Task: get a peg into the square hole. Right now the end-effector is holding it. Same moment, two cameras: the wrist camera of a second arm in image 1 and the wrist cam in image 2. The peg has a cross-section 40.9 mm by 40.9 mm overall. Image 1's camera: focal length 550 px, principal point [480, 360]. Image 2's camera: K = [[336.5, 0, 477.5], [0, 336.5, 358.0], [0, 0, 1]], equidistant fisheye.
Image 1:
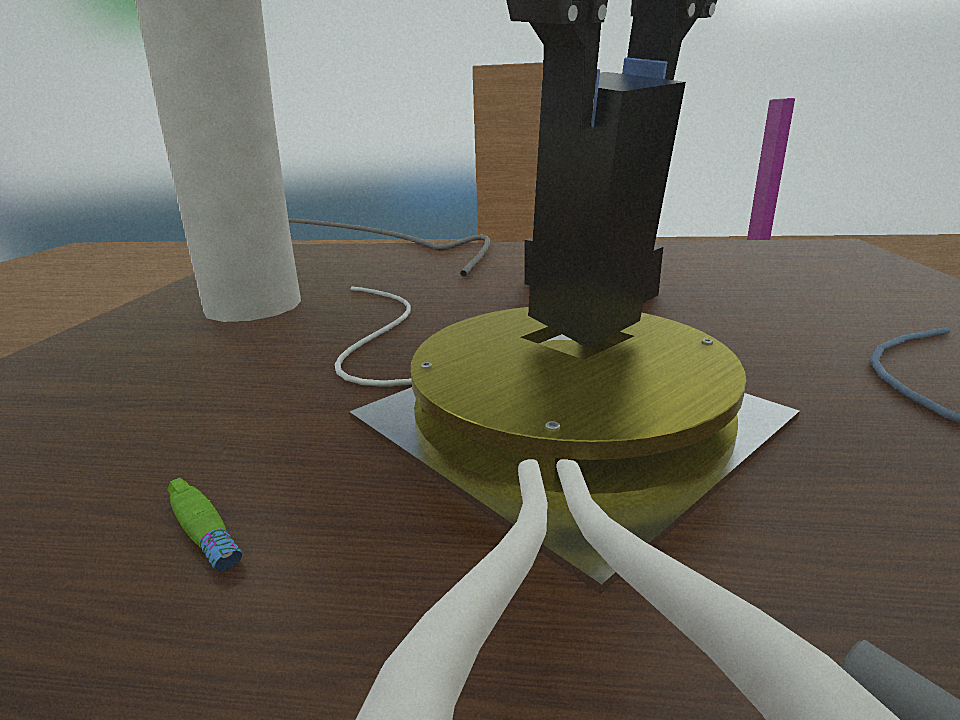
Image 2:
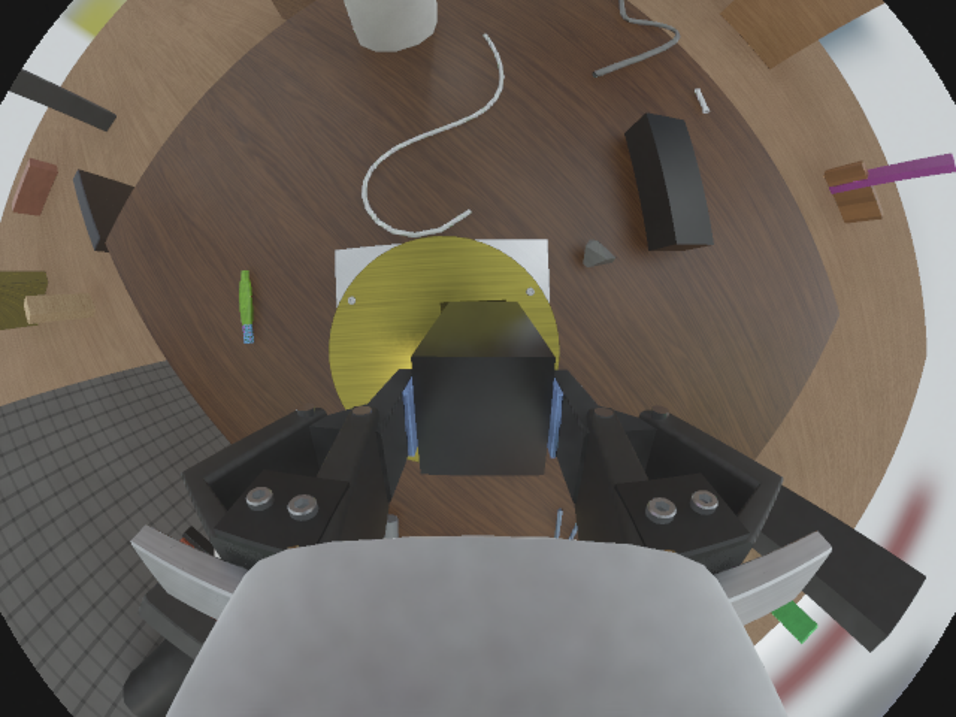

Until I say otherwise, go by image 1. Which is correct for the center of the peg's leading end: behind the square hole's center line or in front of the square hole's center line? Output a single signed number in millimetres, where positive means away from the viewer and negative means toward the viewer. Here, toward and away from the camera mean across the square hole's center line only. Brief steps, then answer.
Leading end at [583, 318], square hole at [577, 336]
Gap along the axis ≈ 8.9 mm
Pushed straight in, it lands at [582, 334]
Its miss has a component of 2.6 px away from the viewer
Scale that way ≈ 0.69 px/mm
Offset = 2.6 / 0.69 = 3.8 mm
Answer: 3.8
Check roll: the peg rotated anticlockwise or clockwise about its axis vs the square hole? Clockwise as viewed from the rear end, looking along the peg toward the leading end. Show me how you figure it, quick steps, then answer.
Across its leading end, its midline runs from [555, 303] to [614, 334]
Matched to the square hole, that would run from [554, 304] to [615, 333]
So it's rolled about 2° clockwise
Answer: Clockwise
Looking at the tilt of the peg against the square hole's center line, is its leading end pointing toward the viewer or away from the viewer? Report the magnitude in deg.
10° away
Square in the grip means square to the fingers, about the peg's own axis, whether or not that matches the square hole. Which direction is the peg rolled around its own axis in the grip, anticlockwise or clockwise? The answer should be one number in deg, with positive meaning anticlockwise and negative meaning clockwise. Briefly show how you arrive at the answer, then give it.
Across its leading end, its midline runs from [555, 303] to [614, 334]
Square in the fingers, that would run from [555, 303] to [614, 334]
So it's rolled about 0°
Answer: 0
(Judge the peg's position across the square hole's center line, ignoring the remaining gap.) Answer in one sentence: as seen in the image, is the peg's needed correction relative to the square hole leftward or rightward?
Its needed correction is leftward.
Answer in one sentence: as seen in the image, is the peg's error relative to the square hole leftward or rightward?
Its error is rightward.
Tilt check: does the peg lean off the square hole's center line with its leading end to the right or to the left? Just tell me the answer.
Left
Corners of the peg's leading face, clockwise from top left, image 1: [528, 315], [580, 293], [640, 320], [587, 348]
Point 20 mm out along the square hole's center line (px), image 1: [578, 299]
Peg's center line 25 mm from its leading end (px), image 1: [589, 274]
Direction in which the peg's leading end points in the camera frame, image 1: [0.00, 0.83, 0.56]
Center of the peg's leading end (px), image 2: [483, 334]
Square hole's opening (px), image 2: [474, 333]
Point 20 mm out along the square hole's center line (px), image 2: [476, 336]
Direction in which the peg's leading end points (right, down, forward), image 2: [0.02, -0.30, 0.95]
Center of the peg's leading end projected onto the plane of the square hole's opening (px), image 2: [482, 333]
